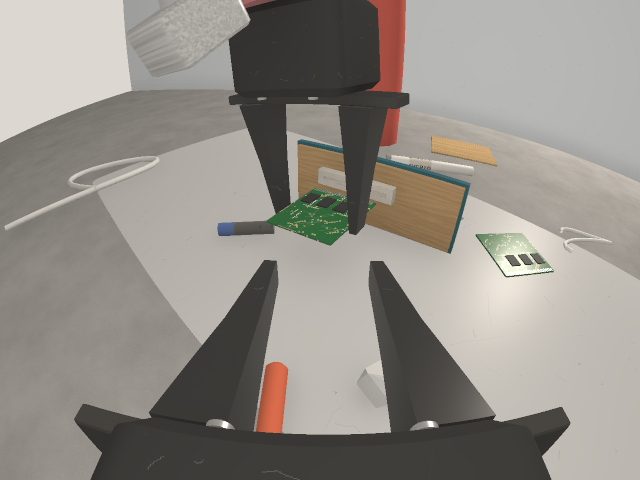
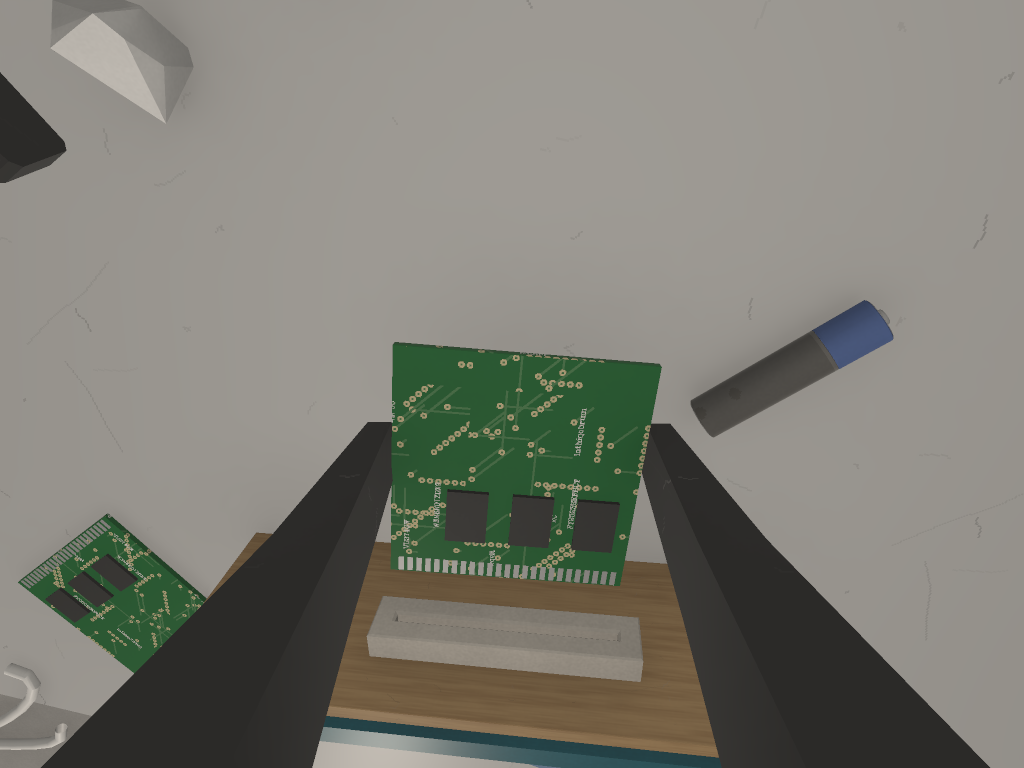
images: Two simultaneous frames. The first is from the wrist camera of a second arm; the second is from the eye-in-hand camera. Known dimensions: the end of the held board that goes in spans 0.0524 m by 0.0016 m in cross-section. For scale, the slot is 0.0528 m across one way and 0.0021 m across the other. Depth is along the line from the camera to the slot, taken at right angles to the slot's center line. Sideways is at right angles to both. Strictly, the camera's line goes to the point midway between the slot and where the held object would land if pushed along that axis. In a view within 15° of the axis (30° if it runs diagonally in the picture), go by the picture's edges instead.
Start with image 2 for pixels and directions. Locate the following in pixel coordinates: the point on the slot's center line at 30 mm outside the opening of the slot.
(504, 524)
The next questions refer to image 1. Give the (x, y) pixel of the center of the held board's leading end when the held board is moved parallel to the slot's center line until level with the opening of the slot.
(352, 188)
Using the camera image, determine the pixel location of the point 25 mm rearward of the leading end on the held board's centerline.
(323, 211)
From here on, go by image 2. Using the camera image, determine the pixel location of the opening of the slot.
(505, 625)
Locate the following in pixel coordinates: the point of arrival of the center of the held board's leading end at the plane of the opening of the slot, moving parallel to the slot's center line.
(506, 619)
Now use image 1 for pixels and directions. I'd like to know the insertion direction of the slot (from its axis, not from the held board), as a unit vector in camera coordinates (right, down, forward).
[0.54, -0.48, 0.69]
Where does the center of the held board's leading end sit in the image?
(344, 195)
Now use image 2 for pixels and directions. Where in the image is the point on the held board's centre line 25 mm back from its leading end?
(515, 482)
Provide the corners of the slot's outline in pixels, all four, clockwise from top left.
(398, 612), (617, 631), (617, 639), (395, 619)
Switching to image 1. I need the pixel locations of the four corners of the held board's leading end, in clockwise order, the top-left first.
(316, 187), (375, 202), (375, 204), (316, 189)
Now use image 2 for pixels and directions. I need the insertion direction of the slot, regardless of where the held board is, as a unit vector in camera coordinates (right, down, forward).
[0.00, 0.90, 0.44]
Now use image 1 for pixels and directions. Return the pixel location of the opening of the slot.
(353, 186)
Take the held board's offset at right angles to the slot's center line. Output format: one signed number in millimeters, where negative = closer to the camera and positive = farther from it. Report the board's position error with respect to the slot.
1
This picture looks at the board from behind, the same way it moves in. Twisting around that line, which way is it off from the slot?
Counterclockwise.
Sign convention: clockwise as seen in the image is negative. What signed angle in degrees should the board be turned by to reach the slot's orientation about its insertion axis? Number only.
-6
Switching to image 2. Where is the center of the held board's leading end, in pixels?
(505, 576)
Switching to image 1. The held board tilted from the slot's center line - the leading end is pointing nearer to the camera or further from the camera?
nearer
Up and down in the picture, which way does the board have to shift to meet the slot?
Up
